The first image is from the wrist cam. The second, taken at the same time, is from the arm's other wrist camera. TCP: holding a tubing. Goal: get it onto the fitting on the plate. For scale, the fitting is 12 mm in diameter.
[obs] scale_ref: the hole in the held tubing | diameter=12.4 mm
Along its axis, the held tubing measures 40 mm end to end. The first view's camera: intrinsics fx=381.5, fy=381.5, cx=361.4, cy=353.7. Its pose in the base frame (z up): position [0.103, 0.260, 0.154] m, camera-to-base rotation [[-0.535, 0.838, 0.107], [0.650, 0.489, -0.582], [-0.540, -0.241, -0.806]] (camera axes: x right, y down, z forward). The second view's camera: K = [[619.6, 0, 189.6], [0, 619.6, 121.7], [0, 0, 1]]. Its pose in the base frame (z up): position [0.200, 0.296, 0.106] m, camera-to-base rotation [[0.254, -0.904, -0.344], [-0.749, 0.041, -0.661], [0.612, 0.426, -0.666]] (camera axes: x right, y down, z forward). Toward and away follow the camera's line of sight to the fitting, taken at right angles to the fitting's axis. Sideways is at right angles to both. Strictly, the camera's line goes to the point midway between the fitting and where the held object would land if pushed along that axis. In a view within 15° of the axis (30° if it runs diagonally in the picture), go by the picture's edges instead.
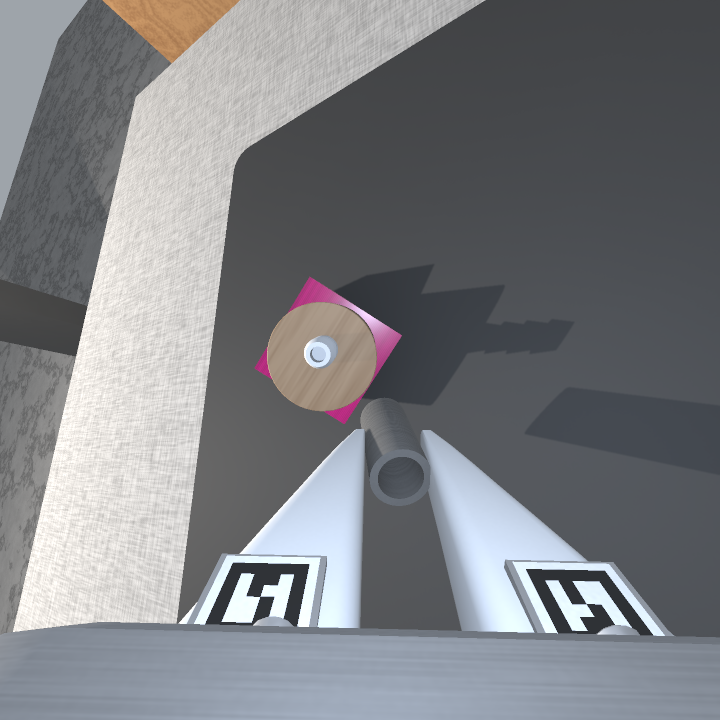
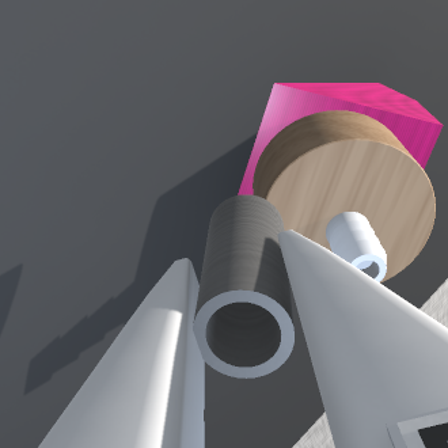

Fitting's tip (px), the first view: (317, 354)
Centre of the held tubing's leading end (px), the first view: (383, 419)
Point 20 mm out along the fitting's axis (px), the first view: (309, 361)
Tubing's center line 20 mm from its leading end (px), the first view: (390, 444)
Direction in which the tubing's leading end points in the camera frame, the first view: [-0.06, -0.23, 0.97]
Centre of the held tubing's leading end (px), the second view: (246, 228)
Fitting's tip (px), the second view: (367, 270)
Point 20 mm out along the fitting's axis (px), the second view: (393, 326)
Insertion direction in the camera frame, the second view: [-0.02, -0.36, 0.93]
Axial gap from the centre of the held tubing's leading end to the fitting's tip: 4.5 mm
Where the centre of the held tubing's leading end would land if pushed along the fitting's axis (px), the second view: (244, 218)
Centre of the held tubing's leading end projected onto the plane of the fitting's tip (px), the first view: (382, 415)
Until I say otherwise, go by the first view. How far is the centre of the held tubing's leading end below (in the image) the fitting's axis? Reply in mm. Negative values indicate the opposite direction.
+23.2
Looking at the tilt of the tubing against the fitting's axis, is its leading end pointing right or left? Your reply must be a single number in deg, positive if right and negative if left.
-5
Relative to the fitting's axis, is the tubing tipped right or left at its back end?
Right
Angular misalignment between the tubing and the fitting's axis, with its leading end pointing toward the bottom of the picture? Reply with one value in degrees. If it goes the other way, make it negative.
-7
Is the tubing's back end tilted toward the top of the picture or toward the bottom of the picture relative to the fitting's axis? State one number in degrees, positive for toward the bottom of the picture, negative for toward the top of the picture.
+7
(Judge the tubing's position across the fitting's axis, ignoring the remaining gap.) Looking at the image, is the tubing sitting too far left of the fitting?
No
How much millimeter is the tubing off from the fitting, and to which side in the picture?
24.2 mm to the right
